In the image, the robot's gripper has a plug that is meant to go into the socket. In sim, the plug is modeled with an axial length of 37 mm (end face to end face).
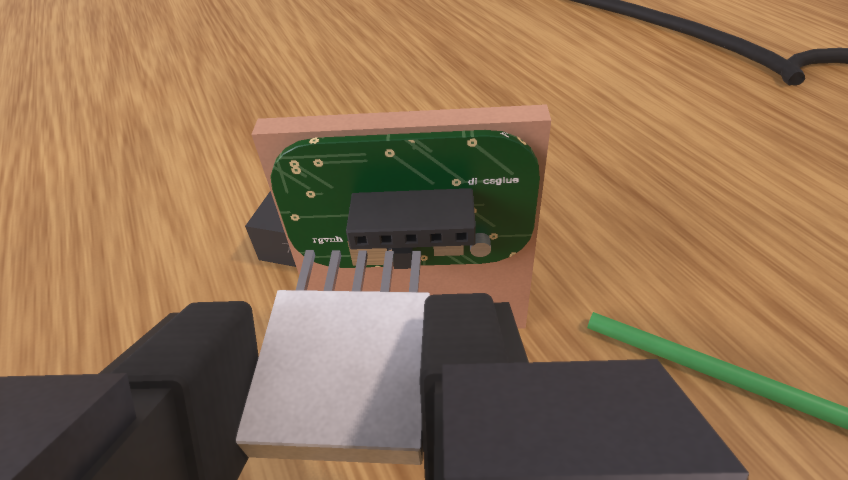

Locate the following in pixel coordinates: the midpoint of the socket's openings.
(411, 239)
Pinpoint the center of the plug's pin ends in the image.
(363, 253)
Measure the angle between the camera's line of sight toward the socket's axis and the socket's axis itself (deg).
46°
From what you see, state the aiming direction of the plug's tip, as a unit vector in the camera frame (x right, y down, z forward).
[0.06, -0.75, 0.65]
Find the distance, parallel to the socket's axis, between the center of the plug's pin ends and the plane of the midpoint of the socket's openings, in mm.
7.1 mm
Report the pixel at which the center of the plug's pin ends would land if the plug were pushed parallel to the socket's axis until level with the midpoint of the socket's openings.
(366, 227)
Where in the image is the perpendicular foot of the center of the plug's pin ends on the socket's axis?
(410, 265)
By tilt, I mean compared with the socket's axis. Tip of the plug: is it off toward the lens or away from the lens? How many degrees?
Toward the lens, 4°
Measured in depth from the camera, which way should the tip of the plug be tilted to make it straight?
Away from the camera
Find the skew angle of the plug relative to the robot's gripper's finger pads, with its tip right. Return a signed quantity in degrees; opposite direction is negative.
3
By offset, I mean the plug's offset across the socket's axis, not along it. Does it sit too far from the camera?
No.
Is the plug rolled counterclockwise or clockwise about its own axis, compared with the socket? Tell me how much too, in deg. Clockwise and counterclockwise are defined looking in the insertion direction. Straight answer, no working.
0°
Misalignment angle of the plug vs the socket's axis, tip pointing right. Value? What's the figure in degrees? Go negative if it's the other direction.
2
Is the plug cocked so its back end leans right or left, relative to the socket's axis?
left
